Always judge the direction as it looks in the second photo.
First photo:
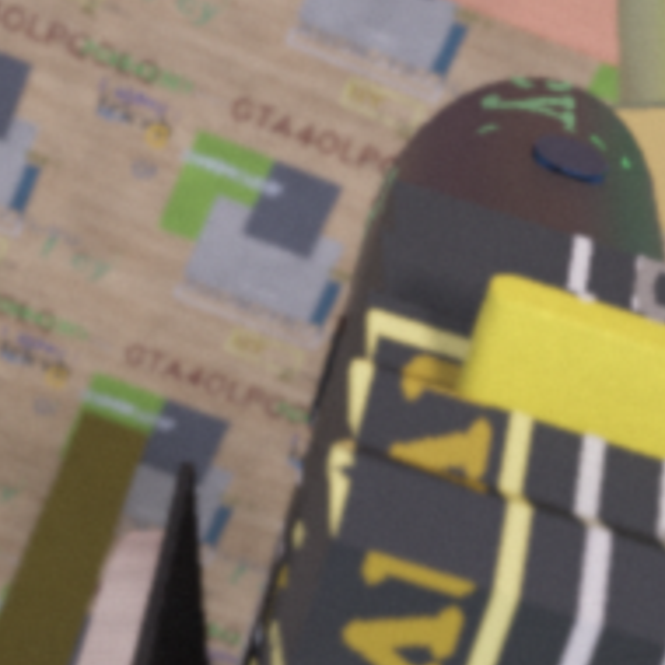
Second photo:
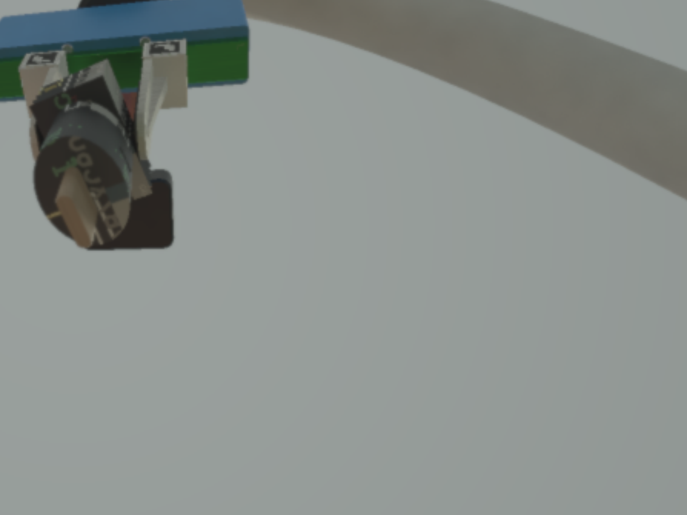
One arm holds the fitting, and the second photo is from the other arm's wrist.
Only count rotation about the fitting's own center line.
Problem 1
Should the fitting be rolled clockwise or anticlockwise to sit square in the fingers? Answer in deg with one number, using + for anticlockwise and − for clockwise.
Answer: -17
